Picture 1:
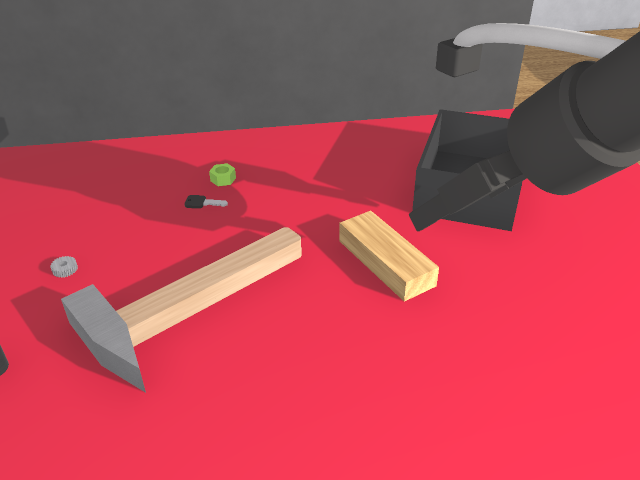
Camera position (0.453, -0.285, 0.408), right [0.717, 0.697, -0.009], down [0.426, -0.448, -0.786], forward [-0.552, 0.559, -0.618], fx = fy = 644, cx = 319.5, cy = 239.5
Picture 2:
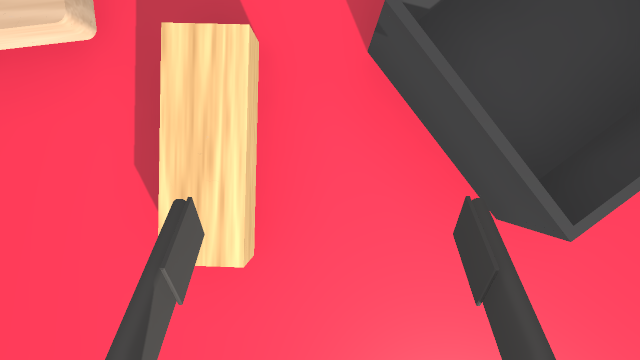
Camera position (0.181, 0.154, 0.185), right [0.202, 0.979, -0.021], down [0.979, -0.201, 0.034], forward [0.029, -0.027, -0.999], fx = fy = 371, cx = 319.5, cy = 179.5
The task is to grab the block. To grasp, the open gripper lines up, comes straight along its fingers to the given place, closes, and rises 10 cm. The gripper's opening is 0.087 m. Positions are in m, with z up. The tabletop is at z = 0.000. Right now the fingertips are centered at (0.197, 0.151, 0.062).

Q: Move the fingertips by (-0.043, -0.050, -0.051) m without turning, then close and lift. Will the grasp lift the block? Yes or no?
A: Yes

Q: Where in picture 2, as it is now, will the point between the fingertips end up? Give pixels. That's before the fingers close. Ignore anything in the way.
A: (205, 133)

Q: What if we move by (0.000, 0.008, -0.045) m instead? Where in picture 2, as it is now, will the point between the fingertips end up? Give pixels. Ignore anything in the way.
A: (345, 199)
